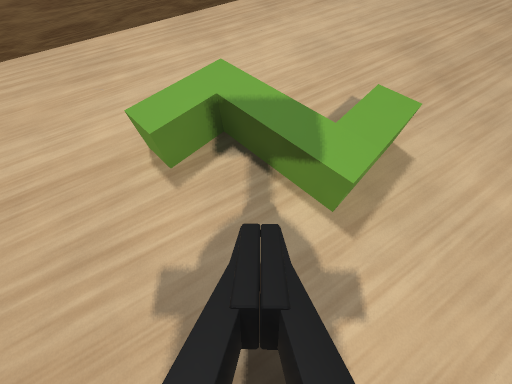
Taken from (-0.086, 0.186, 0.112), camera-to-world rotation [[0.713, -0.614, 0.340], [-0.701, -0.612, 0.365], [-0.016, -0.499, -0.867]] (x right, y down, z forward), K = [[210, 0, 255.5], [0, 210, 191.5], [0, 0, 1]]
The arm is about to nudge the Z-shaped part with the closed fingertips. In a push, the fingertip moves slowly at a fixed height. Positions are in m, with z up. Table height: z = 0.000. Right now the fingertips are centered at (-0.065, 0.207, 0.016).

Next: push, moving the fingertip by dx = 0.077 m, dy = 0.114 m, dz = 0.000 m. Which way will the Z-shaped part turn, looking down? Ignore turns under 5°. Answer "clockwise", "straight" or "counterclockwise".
clockwise

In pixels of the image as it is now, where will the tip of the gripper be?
(226, 71)

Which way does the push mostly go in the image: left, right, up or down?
up

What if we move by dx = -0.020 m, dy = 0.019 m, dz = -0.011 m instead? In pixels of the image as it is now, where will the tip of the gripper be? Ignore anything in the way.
(206, 248)

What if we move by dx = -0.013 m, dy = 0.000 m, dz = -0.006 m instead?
(240, 264)
